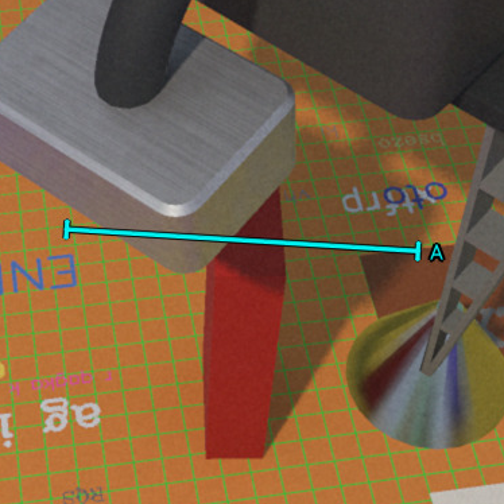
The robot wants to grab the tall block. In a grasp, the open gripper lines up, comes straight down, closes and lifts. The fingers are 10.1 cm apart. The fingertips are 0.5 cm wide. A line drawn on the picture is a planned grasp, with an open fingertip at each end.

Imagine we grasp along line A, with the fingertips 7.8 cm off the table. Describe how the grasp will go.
It's held firmly, and lifts cleanly.
